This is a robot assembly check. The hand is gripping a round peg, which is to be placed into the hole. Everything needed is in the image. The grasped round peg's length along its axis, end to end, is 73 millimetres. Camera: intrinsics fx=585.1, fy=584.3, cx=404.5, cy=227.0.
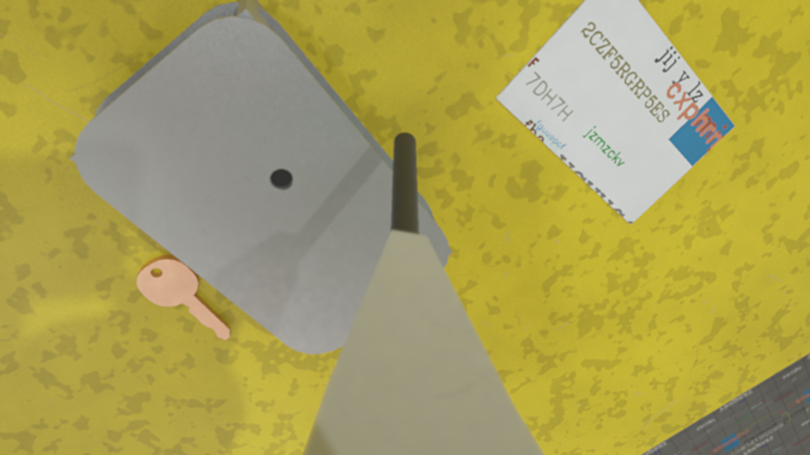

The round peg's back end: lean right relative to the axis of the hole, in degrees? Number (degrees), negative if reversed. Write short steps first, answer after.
Tip at (404, 142)
30 mm back along its center line: (404, 209)
If it were straight, that would be at (435, 194)
The difference has a component of 32.5 px left
At about 4.68 px/mm, that's 32.5 / 4.68 = 6.9 mm
Its back end leans asin(6.9 / 30) = 13° that way, so its tip points right
=> -13

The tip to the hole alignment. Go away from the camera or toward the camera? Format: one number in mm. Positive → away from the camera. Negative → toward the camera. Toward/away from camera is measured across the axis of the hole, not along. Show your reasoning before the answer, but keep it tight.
Tip at (404, 142), hole at (281, 179)
Gap along the axis ≈ 13.0 mm
Pushed straight in, it lands at (394, 124)
Its miss has a component of 20.6 px toward the camera
Scale that way ≈ 3.38 px/mm
Offset = 20.6 / 3.38 = 6.1 mm
=> 6.1

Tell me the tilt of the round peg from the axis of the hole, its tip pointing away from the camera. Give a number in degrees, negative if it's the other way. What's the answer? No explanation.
-3

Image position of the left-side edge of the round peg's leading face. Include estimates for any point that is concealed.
(393, 144)

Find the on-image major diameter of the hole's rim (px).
23 px

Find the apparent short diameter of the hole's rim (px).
20 px

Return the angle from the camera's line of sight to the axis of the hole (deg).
25 degrees

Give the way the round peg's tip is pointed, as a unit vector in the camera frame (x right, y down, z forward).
[0.00, -0.59, 0.80]
